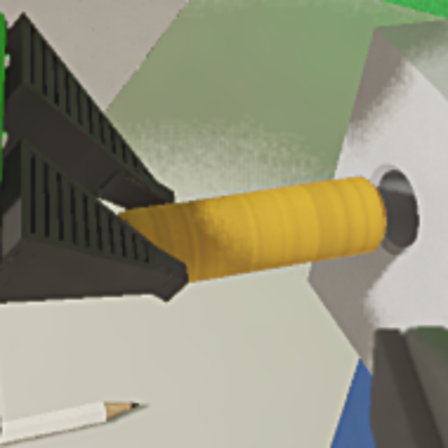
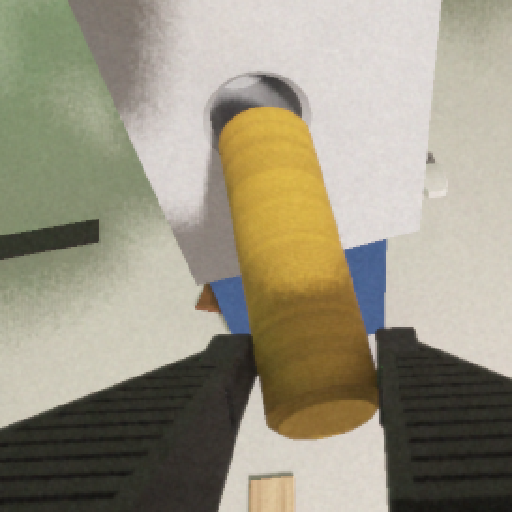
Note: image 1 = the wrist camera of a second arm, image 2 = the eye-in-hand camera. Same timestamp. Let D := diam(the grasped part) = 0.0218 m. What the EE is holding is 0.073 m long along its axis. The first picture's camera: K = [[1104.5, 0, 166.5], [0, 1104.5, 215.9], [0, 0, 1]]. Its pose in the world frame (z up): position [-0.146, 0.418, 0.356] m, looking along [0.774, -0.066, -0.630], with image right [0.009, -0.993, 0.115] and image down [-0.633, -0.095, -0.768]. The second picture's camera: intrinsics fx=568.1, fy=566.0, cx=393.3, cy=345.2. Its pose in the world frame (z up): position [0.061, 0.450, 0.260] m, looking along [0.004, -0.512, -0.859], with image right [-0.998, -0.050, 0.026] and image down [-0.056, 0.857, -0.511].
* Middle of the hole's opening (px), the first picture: [391, 210]
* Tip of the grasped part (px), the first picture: [371, 213]
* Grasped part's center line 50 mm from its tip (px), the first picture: [202, 239]
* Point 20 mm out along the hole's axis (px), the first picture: [330, 221]
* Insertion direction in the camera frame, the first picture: [0.92, -0.15, 0.35]
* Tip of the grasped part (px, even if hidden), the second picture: [265, 139]
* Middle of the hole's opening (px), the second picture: [259, 122]
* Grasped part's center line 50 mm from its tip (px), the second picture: [304, 314]
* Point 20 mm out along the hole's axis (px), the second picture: [278, 177]
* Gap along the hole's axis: 6.9 mm
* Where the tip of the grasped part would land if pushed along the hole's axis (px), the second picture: [258, 121]
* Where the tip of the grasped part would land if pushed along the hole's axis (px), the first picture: [392, 209]

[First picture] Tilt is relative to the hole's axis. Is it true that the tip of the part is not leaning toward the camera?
No
